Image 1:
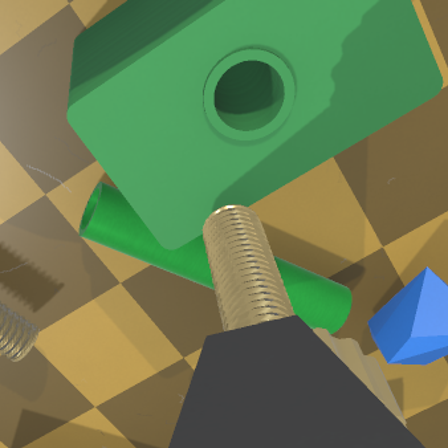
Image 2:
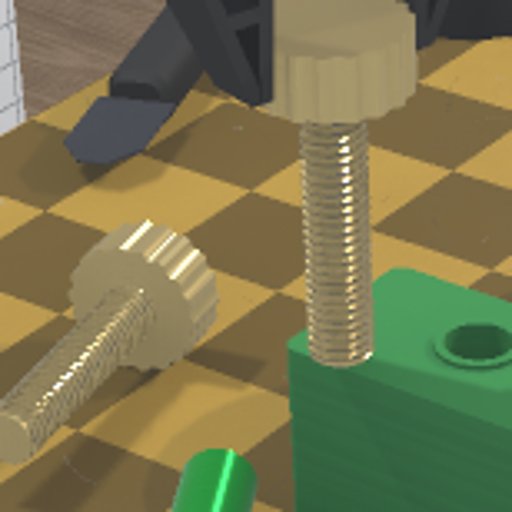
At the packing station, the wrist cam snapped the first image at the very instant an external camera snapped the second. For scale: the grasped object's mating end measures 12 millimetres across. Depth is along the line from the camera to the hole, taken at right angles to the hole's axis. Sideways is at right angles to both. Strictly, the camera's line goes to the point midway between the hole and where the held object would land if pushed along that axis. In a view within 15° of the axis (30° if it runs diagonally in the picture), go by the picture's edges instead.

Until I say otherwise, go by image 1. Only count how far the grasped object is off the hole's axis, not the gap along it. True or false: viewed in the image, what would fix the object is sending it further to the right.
True
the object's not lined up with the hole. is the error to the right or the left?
to the left
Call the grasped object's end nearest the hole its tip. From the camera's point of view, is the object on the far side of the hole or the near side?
The far side
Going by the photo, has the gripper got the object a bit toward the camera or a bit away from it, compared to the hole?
A bit away from the camera, 23 mm.
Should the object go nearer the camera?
Yes
